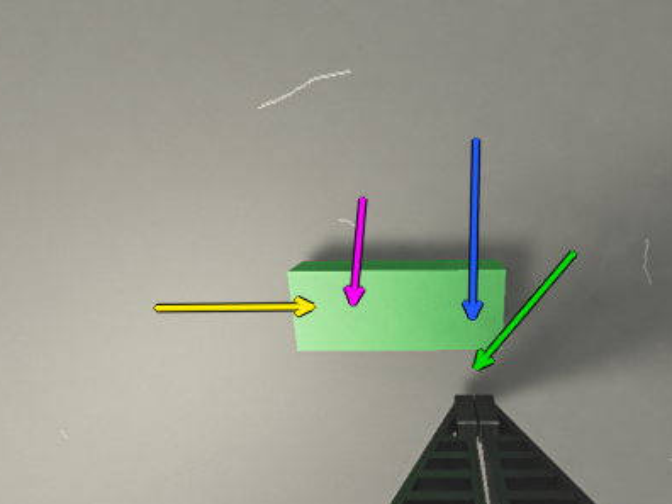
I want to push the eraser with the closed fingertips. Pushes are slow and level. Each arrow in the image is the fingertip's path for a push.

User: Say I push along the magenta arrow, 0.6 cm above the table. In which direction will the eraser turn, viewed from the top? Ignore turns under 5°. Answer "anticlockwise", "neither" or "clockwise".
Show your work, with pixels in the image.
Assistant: The push goes from (362, 199) to (353, 302).
In the image, it goes mostly down.
The center of mass is at (400, 304).
The push's line passes left of the center of mass.
Pushing down, left of the center of mass, turns it counterclockwise.
Answer: anticlockwise
